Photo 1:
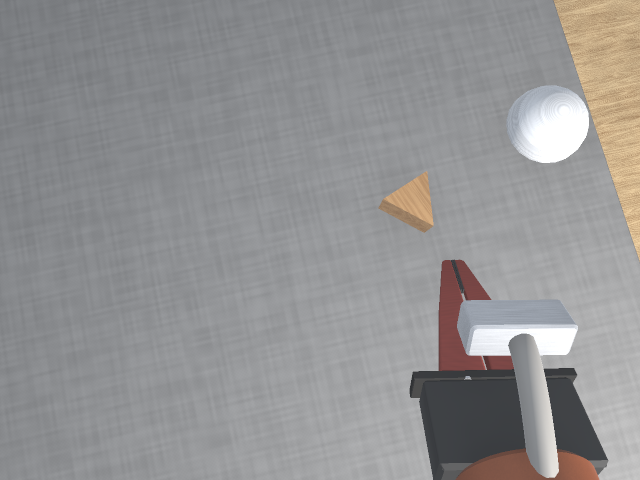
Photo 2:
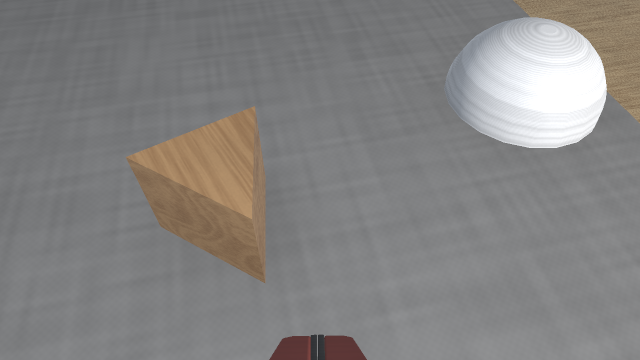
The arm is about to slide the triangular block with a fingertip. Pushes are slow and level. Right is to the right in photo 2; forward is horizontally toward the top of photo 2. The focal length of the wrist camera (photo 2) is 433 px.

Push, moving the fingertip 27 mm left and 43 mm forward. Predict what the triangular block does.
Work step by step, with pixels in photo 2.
The push goes from [317, 342] to [231, 202].
In photo 2, it goes mostly up.
The center of mass is at [221, 194]. Projected to the push's height, it's at [219, 186].
The push's line passes through the center of mass.
Pushing up, through the center of mass, slides it with almost no turn.
Answer: It slides along with almost no turn.

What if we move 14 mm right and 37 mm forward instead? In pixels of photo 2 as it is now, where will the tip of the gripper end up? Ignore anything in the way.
[365, 218]
